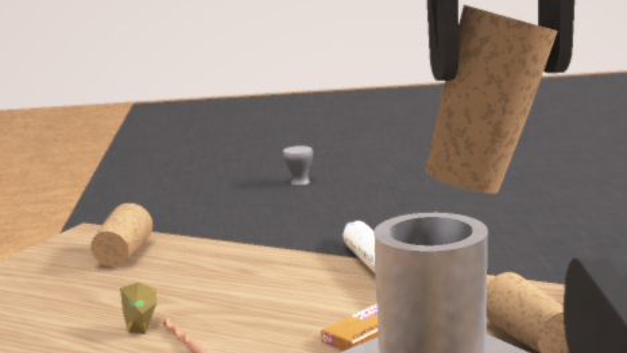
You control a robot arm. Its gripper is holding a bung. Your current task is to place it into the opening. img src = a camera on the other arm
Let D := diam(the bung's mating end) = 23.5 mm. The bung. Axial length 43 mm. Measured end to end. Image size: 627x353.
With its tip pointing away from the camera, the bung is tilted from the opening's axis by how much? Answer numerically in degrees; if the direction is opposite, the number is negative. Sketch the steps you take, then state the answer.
If it were straight, the bung would be seen about 74° from end-on
It's seen about 79° from end-on
Its top leans 79 - 74 = 5° farther from the camera, so its tip points closer to the camera
So: -5
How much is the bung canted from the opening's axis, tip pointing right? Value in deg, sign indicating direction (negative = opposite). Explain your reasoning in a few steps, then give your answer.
Tip at [462, 180]
30 mm back along its center line: [494, 70]
If it were straight, that would be at [462, 67]
The difference has a component of 32.5 px right
At about 3.87 px/mm, that's 32.5 / 3.87 = 8.4 mm
Its top leans asin(8.4 / 30) = 16° that way, so its tip points left
So: -16
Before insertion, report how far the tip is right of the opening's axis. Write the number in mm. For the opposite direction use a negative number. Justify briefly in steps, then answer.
Tip at [462, 180], opening at [430, 230]
Gap along the axis ≈ 16.5 mm
Pushed straight in, it lands at [461, 237]
Its miss has a component of 31.1 px right
Scale that way ≈ 3.5 px/mm
Offset = 31.1 / 3.5 = 8.9 mm
So: 8.9
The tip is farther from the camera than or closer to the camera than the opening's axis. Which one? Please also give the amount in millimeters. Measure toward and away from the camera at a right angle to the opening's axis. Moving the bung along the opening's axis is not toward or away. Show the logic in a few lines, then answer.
Tip at [462, 180], opening at [430, 230]
Gap along the axis ≈ 16.5 mm
Pushed straight in, it lands at [461, 237]
Its miss has a component of 6.9 px closer to the camera
Scale that way ≈ 1.2 px/mm
Offset = 6.9 / 1.2 = 5.8 mm
So: 5.8 mm closer
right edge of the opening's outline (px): [472, 230]
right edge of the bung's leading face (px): [498, 190]
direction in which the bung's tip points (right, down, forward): [-0.25, 0.90, 0.37]
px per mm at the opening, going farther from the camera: 1.2
